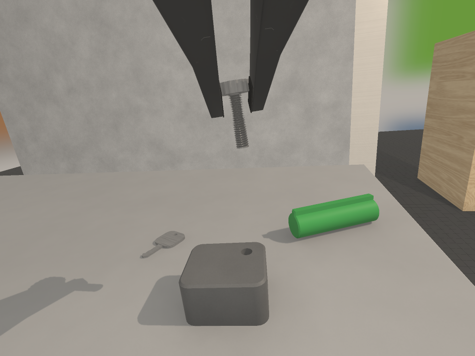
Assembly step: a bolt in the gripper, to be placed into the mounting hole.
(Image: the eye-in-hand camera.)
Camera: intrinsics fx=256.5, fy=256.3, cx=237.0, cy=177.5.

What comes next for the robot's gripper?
Swing the bolt's back end 3.4 deg right and 3.3 deg toward the camera, pivoting on its tip. Shift the bolt 3.8 mm left and 3.8 mm away from the camera. Then slide it straight in.
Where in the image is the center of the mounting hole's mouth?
(246, 251)
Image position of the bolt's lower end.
(242, 147)
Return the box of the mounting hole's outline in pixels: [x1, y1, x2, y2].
[240, 248, 252, 255]
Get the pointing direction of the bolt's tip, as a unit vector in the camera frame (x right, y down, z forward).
[0.15, 0.96, 0.25]
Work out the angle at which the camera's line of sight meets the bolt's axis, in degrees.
81.9 deg
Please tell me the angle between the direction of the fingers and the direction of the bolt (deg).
52.7 deg
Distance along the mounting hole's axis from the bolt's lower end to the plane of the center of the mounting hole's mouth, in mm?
75.9 mm
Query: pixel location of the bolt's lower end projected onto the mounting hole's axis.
(236, 146)
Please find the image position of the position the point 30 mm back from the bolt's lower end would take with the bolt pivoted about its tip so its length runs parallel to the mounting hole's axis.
(238, 95)
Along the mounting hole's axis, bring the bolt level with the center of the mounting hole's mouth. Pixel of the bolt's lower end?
(252, 254)
